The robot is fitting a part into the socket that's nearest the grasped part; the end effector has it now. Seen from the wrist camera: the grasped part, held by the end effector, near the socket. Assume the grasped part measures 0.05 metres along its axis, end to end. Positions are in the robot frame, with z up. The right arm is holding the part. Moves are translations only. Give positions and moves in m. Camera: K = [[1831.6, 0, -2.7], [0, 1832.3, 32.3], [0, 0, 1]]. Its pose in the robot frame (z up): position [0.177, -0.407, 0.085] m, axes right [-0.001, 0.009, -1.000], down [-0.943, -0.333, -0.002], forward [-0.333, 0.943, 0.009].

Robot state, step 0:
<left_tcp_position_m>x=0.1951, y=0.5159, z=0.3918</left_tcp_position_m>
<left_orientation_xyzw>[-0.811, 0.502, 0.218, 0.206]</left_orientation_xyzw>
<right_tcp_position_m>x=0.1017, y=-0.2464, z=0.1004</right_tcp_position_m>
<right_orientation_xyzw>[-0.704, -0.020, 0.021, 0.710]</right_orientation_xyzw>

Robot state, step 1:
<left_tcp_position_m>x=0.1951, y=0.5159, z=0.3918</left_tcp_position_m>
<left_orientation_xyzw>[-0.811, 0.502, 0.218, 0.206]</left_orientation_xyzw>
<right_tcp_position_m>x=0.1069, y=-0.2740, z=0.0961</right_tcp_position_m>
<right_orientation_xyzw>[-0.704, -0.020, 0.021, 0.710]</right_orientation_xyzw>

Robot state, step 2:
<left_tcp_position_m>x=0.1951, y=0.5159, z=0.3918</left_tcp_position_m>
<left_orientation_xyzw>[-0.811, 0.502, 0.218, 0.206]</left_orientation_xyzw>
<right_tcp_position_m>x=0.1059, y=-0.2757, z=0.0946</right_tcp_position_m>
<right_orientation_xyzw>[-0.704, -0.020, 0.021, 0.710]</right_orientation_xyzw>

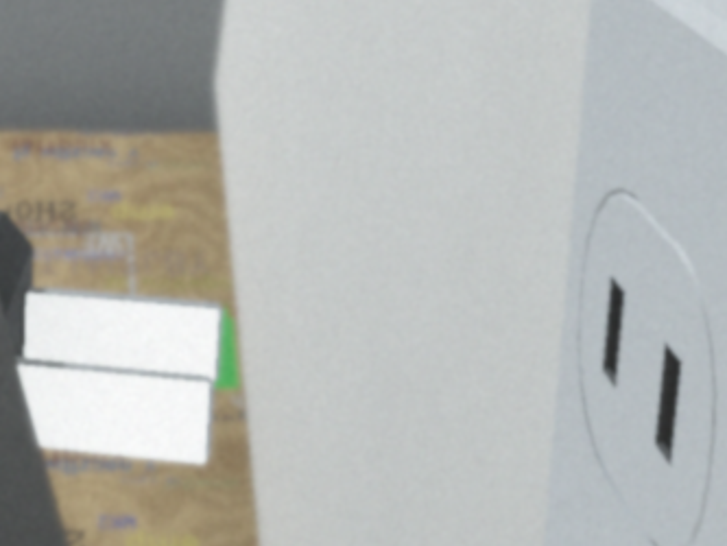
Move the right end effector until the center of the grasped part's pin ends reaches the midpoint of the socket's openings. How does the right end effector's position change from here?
x=0.0004, y=0.0015, z=-0.0326
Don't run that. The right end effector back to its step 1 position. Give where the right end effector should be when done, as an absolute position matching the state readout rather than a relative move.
x=0.1069, y=-0.2740, z=0.0961
